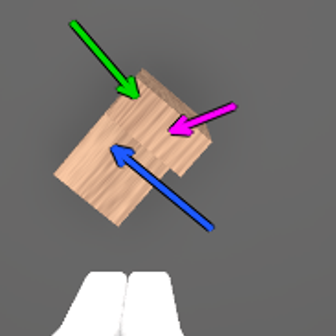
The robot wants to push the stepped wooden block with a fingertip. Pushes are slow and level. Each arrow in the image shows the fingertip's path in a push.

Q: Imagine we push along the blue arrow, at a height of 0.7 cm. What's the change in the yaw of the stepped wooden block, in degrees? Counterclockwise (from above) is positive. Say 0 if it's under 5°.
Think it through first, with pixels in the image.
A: The push goes from [210, 227] to [114, 148].
In the image, it goes mostly left.
The center of mass is at [141, 136]. Projected to the push's height, it's at [143, 131].
The push's line passes below the center of mass.
Pushing left, below the center of mass, turns it clockwise.
Answer: -45
